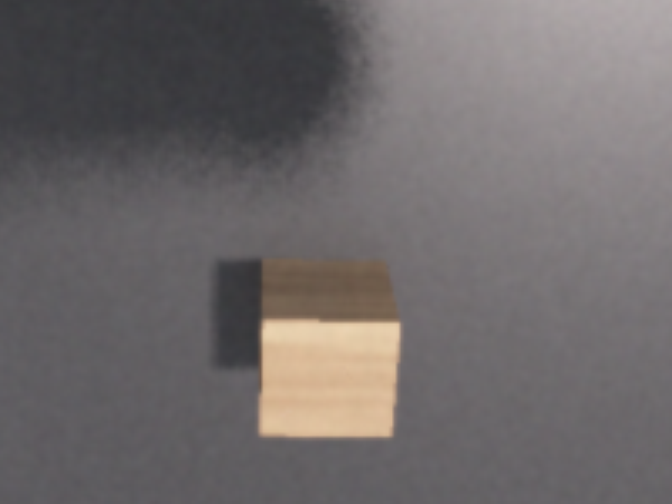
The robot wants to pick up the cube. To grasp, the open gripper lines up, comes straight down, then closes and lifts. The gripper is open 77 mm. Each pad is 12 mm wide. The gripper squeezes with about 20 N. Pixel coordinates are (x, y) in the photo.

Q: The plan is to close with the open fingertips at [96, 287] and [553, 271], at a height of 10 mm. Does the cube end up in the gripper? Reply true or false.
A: true
